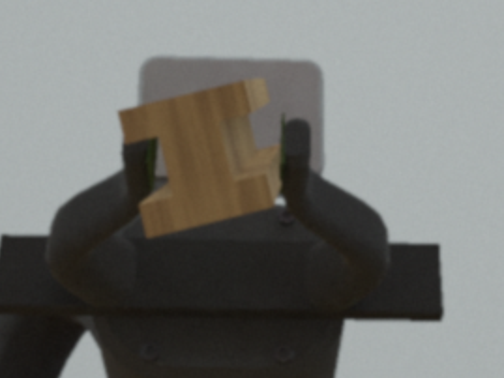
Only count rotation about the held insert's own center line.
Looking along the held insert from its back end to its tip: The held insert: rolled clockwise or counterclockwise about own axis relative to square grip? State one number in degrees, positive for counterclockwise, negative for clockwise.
-15
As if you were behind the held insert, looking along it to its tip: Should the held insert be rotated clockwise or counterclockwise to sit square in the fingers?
Counterclockwise
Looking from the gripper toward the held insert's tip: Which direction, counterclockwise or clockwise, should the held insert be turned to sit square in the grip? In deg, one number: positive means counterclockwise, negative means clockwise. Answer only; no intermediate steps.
15
